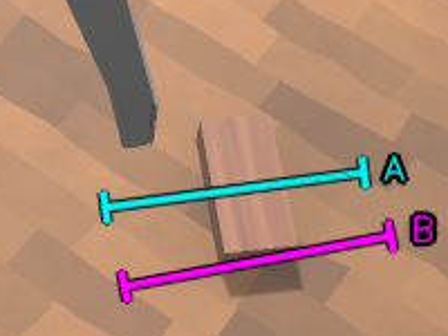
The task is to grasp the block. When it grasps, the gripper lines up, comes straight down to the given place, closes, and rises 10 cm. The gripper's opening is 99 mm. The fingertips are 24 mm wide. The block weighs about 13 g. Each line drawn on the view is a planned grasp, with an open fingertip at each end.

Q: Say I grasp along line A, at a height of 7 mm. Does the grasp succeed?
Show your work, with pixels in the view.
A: Open fingertips: [105, 207] and [364, 172]
Way in: clear.
The fingers overlap it by 7 mm from their tips.
Width at the pads: 26 mm
Once gripped, the pads press on it head-on.
Weight: about 13 g
Center of mass: [244, 190], 1 mm horizontally from the middle of where it's gripped
The pads can hold that.
Answer: Yes
